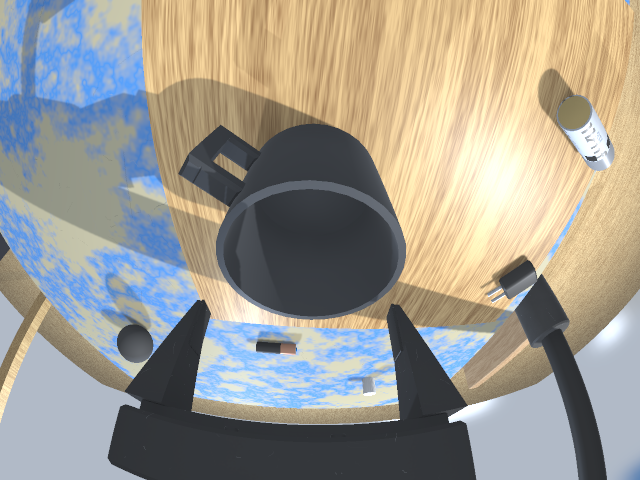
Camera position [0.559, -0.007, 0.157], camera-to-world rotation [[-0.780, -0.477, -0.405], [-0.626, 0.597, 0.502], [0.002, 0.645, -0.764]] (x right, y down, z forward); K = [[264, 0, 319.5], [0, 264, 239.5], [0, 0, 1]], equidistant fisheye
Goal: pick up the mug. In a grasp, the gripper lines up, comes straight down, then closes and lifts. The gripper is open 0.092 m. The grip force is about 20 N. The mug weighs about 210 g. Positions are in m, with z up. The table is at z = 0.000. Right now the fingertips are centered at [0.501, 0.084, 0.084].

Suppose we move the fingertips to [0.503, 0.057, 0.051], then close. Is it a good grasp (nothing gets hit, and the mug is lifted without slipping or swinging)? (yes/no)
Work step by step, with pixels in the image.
Open fingertips: [238, 232] and [411, 234]
Their height above the table: 0.051 m
Way in: a finger hits the mug at [222, 255].
Answer: no

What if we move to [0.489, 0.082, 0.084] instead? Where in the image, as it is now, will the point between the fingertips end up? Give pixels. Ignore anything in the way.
[316, 317]

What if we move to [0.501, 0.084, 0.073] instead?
[297, 294]

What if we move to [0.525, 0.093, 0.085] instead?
[243, 302]

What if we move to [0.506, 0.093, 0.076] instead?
[278, 302]

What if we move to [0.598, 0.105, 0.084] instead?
[106, 242]

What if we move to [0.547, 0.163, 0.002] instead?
[204, 248]

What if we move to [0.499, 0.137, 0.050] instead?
[257, 304]
